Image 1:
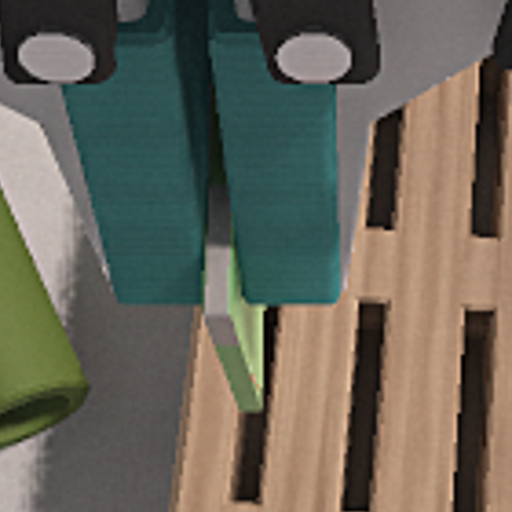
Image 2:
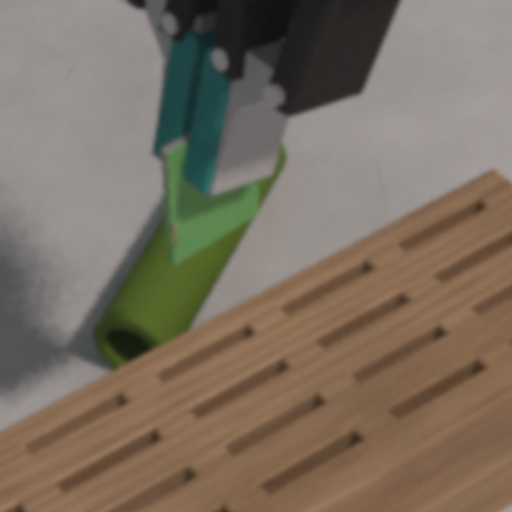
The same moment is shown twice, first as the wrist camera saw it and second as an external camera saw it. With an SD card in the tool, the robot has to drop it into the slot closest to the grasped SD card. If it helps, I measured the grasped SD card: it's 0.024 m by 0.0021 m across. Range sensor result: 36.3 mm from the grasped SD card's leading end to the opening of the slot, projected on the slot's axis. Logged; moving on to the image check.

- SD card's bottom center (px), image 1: [253, 287]
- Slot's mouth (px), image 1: [254, 394]
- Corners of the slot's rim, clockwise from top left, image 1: [252, 291], [280, 293], [257, 503], [227, 500]
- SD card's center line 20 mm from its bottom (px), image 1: [235, 216]
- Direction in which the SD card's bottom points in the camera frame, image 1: [0.01, 0.34, 0.94]
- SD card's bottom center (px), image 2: [214, 237]
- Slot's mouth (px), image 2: [205, 352]
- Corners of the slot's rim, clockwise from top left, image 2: [155, 372], [246, 323], [255, 332], [163, 381]
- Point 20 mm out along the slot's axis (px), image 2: [203, 289]
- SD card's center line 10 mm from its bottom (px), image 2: [212, 203]
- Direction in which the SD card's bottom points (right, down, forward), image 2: [0.07, 0.80, 0.60]
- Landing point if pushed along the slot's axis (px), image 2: [217, 354]
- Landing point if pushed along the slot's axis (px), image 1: [275, 381]
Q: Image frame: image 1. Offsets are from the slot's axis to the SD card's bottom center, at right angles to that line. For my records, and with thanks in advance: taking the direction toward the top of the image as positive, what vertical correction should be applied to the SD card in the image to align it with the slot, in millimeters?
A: -1.6 mm
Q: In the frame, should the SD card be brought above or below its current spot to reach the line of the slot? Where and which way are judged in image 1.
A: Below
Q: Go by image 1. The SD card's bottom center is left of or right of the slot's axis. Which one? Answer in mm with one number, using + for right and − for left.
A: 2.4
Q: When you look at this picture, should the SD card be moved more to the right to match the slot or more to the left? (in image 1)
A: left
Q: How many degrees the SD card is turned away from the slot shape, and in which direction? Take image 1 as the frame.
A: 5° counterclockwise
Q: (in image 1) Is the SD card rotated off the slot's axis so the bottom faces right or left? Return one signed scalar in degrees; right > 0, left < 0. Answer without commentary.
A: 0
